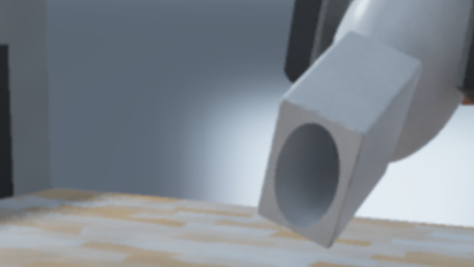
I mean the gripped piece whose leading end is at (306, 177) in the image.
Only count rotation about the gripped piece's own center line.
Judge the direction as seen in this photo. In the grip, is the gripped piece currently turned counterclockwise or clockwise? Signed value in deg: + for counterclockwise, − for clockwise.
-23
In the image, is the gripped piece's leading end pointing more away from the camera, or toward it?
toward
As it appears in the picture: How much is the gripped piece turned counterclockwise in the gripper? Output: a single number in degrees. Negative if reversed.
-23
